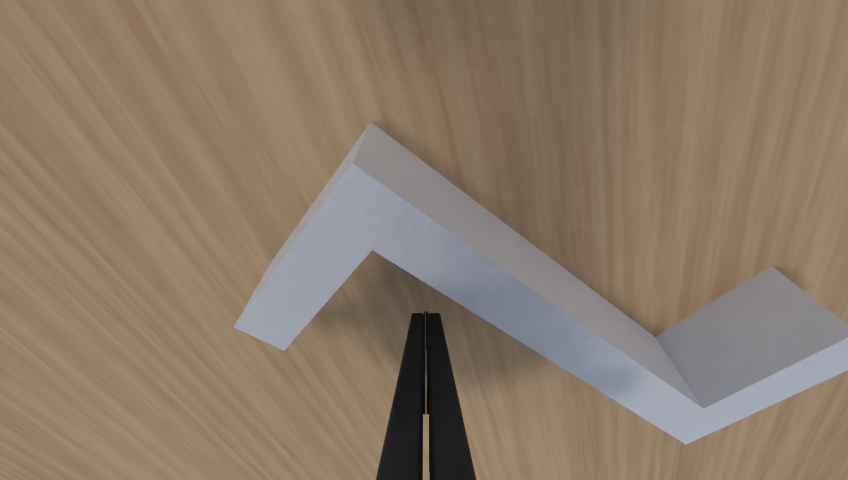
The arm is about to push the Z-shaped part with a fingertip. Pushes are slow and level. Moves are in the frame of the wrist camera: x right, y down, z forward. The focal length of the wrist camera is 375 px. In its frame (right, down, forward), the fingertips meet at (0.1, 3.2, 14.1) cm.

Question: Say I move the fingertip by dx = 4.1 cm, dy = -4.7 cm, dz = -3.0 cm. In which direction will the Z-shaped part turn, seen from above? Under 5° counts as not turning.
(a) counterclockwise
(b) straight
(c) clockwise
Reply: c

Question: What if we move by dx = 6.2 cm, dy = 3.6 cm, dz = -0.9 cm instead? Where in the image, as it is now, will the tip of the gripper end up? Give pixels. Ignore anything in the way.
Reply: (600, 432)

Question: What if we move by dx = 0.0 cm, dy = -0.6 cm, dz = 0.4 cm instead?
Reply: (425, 305)

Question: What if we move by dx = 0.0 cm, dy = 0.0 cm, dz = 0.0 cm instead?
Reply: (426, 323)

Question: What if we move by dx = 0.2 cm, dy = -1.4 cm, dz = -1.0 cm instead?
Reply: (432, 289)
